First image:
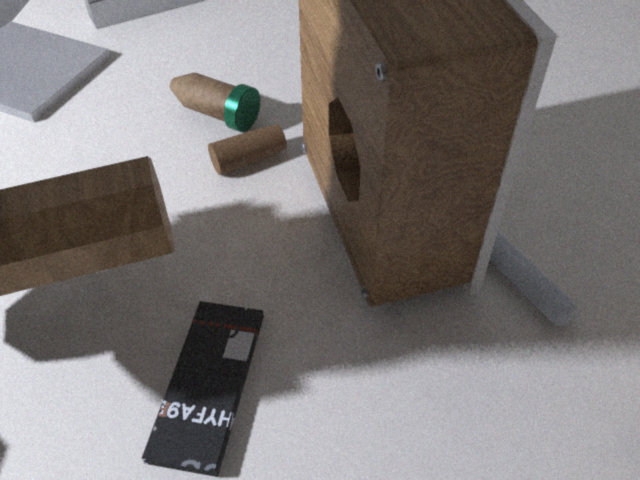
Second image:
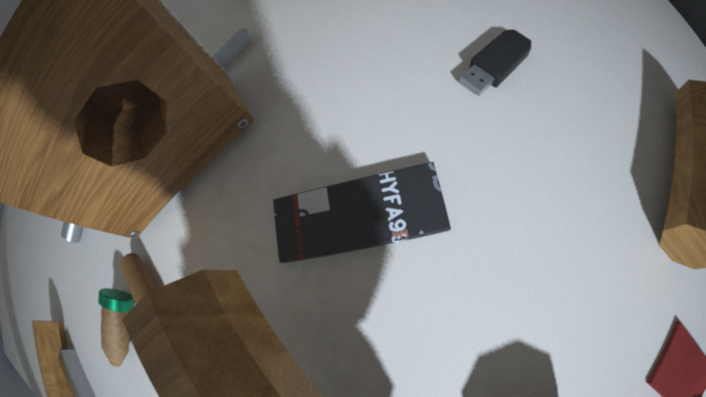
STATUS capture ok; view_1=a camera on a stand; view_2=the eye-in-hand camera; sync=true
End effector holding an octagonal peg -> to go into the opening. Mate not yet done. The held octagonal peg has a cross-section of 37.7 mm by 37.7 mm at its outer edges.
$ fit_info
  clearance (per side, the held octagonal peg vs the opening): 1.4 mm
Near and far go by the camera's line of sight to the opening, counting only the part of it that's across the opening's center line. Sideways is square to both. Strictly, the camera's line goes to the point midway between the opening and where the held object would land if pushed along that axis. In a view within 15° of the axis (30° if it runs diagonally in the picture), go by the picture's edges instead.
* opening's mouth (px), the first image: (343, 151)
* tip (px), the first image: (161, 204)
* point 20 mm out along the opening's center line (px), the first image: (294, 161)
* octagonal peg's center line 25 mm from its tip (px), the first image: (97, 220)
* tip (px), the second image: (183, 302)
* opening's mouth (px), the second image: (121, 127)
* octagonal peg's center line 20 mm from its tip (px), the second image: (215, 362)
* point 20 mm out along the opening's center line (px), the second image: (124, 160)
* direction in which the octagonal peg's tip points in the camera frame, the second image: [-0.59, -0.75, 0.30]
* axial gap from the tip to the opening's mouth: 72.9 mm
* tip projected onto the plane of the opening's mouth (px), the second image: (137, 144)
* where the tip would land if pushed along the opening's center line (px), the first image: (340, 168)

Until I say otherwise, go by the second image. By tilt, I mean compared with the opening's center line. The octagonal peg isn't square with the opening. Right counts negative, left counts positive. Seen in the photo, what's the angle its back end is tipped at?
-2°

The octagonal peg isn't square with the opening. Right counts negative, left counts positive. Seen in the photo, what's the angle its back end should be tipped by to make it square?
2°

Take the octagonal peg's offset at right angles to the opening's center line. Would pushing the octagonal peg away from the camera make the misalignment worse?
Yes

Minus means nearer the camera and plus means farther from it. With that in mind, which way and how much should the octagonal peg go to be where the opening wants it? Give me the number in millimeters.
-10.7 mm

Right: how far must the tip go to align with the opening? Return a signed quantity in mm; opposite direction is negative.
-6.3

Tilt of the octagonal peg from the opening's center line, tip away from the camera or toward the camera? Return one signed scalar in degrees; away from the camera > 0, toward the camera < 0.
-1
